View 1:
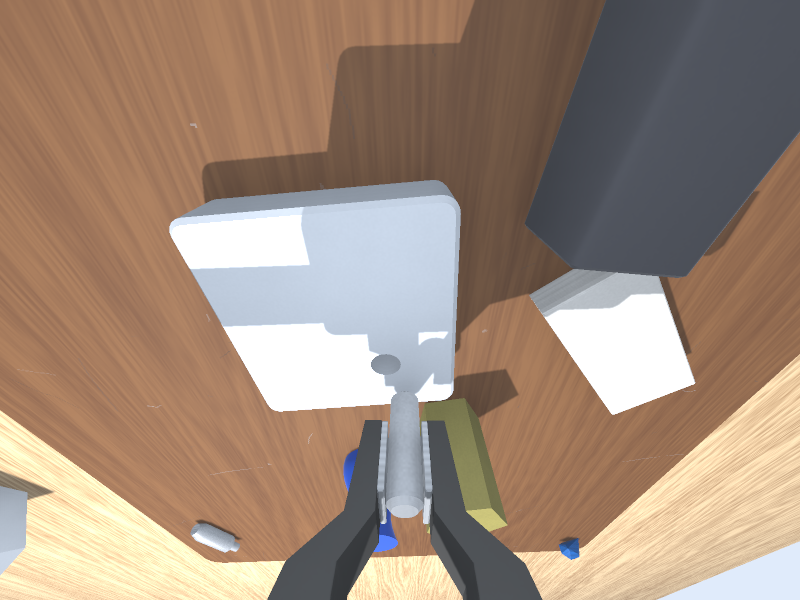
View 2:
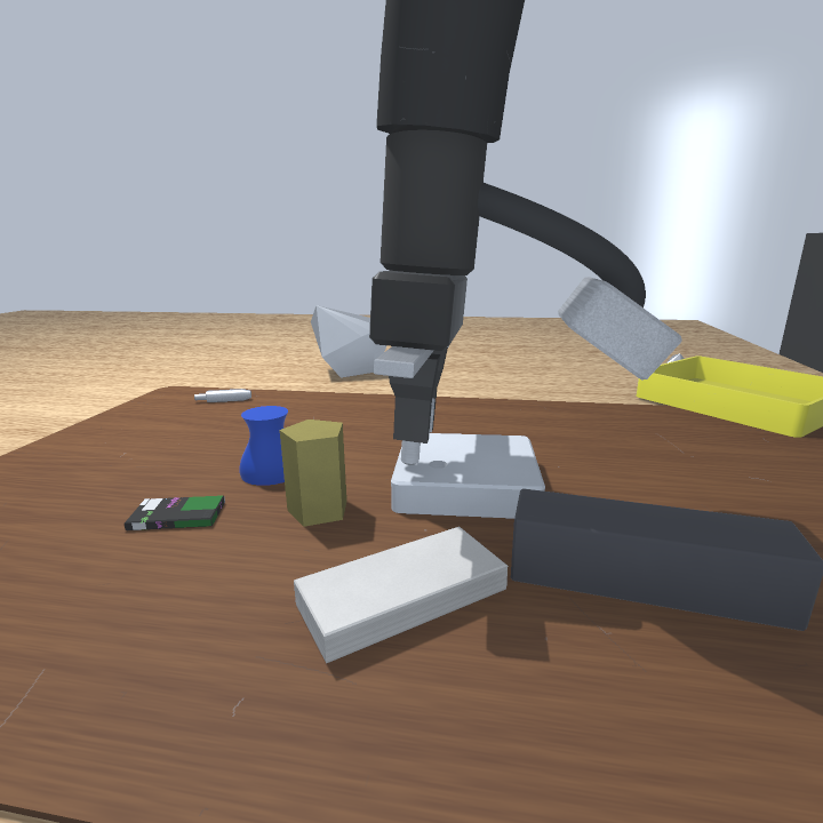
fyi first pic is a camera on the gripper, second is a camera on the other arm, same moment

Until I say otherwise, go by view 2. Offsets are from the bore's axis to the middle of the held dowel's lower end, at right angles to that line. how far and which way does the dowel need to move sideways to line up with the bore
15 mm right
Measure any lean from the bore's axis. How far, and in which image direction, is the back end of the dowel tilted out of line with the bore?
5° to the right
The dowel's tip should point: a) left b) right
b
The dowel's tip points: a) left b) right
a
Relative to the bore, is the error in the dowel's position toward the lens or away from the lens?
Toward the lens
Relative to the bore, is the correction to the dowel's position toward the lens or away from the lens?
Away from the lens
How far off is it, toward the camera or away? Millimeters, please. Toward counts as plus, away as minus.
+4 mm
